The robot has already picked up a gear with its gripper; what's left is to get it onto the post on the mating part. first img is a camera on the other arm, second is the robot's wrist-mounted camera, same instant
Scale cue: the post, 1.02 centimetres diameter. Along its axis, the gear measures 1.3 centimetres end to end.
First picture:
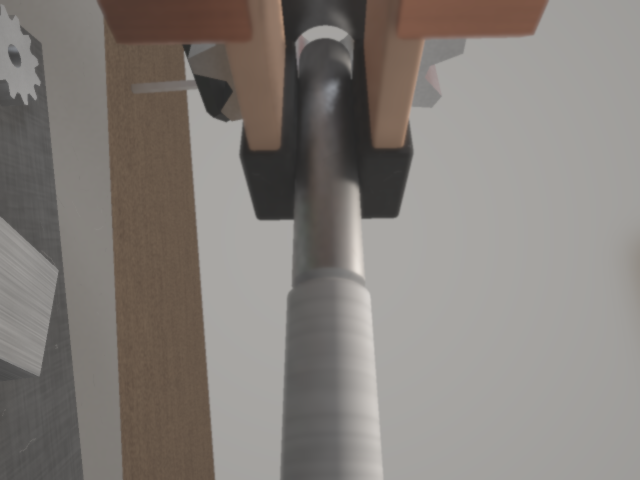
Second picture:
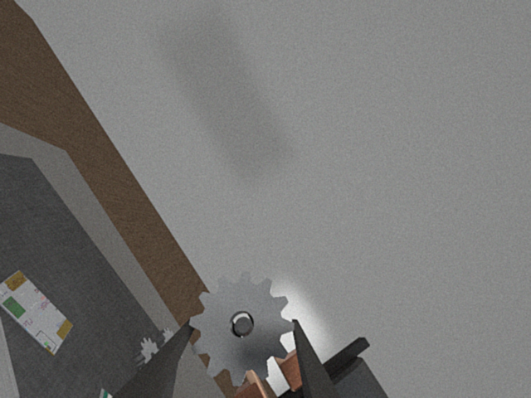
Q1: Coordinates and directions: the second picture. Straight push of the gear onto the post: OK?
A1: Yes. It's lined up and straight, so slide it straight on.
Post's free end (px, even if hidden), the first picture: (324, 56)
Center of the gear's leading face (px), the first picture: (325, 56)
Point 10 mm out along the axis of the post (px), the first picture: (324, 27)
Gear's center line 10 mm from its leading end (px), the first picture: (324, 26)
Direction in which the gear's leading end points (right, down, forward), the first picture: [0.01, 0.84, -0.54]
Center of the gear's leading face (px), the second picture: (243, 325)
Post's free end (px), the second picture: (243, 325)
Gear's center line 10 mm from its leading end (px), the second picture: (242, 324)
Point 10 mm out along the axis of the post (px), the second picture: (241, 324)
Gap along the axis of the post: 0 mm
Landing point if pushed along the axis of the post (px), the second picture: (243, 325)
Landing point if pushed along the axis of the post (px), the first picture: (325, 56)
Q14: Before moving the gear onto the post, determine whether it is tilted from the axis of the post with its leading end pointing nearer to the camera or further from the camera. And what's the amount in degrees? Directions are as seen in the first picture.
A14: 0°
